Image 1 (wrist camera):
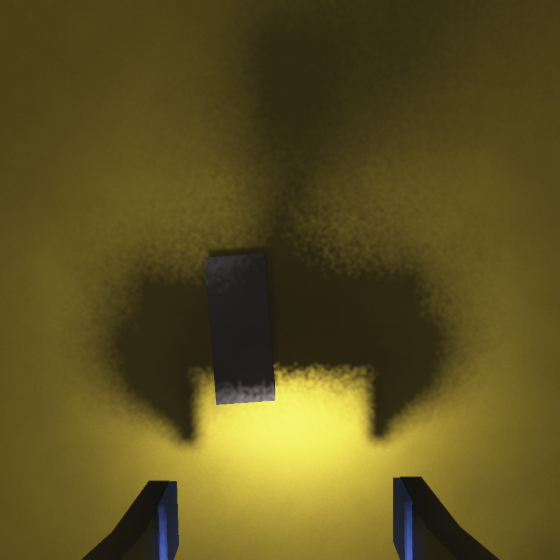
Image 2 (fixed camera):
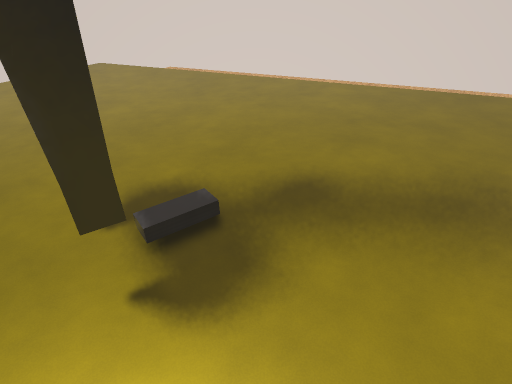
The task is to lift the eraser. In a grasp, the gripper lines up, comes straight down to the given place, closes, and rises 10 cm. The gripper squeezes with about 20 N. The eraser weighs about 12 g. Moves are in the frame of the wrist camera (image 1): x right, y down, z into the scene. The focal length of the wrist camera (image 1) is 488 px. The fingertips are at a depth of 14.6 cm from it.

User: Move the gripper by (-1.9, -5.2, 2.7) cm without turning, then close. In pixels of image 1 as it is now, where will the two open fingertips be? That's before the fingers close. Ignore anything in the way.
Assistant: (140, 330) and (321, 327)

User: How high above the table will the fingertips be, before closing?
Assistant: 2.0 cm

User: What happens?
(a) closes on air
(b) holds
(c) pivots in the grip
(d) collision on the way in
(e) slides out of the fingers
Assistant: a

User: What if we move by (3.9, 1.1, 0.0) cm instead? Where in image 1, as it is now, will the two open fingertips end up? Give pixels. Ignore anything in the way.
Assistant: (307, 550) and (521, 546)

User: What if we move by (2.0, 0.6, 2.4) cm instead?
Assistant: (251, 498) and (435, 495)

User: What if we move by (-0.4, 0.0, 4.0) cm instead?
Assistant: (189, 462) and (357, 459)

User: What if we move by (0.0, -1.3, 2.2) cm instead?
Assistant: (191, 443) and (377, 440)
